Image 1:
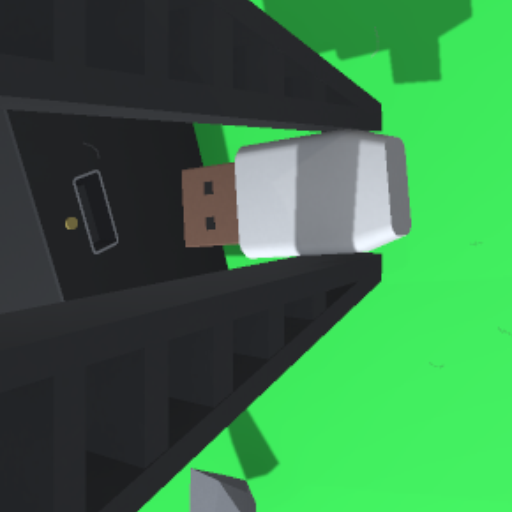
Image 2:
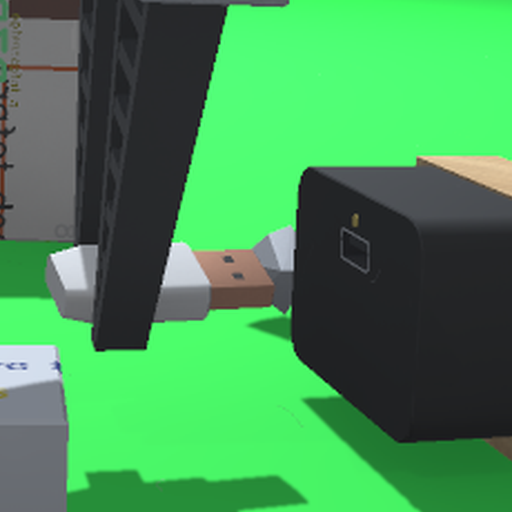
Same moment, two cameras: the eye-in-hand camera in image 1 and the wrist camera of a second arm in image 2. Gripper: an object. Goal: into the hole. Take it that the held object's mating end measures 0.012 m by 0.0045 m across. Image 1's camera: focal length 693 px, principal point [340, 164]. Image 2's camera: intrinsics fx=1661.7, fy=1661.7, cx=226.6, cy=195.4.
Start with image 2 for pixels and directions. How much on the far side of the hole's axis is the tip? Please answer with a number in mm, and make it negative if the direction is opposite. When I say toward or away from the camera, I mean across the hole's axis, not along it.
2.6
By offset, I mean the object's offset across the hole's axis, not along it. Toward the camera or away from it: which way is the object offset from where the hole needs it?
Away
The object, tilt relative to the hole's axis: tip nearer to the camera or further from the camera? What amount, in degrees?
4 degrees further
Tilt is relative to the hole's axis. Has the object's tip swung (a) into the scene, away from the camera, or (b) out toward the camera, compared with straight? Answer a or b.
a
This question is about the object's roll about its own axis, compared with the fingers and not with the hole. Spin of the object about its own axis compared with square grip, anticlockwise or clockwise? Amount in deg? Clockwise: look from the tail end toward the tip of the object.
2 degrees clockwise
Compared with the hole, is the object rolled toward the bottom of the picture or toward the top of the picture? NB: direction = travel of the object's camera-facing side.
down
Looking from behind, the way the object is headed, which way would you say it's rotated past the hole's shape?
Clockwise.
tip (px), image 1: [192, 208]
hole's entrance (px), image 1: [96, 211]
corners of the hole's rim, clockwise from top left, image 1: [74, 180], [97, 171], [117, 241], [95, 252]
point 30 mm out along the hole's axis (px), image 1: [240, 208]
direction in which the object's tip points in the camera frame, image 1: [-0.84, 0.11, 0.53]
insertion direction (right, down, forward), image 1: [-0.86, 0.05, 0.51]
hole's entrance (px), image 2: [354, 250]
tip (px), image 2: [261, 277]
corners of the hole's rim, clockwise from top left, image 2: [342, 229], [368, 244], [367, 271], [341, 255]
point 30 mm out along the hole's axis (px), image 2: [188, 253]
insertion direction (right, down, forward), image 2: [0.95, -0.01, 0.30]
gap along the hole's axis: 16.2 mm
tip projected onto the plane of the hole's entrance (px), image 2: [350, 275]
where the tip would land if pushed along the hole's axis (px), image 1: [120, 210]
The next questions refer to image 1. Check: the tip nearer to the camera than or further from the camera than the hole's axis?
further
